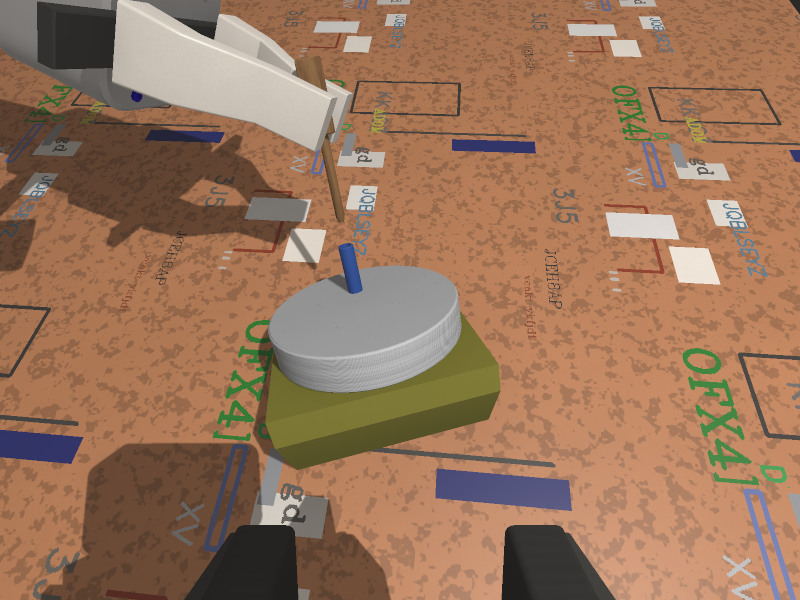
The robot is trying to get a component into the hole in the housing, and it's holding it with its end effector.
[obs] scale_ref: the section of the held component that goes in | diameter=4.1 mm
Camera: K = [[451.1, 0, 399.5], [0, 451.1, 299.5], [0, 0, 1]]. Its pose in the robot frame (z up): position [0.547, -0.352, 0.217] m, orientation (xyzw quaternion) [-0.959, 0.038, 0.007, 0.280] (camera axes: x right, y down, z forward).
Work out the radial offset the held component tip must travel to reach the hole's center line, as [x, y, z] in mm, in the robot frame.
[-0.6, -0.2, 0.1]
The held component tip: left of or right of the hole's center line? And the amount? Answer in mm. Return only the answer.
Right, 1 mm
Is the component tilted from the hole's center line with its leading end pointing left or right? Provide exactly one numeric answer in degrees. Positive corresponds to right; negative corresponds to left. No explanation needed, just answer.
-1
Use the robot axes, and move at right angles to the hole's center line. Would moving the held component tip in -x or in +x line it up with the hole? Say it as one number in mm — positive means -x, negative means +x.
+1
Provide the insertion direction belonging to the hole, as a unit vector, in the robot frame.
[0.09, -0.52, -0.85]
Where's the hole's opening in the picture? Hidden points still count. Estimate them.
(345, 245)
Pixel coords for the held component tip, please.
(341, 221)
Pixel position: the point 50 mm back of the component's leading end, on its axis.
(316, 105)
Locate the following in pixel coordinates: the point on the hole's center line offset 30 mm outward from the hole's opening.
(331, 182)
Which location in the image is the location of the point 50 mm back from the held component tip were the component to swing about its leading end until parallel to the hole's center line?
(315, 105)
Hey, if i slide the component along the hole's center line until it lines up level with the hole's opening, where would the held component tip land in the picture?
(346, 245)
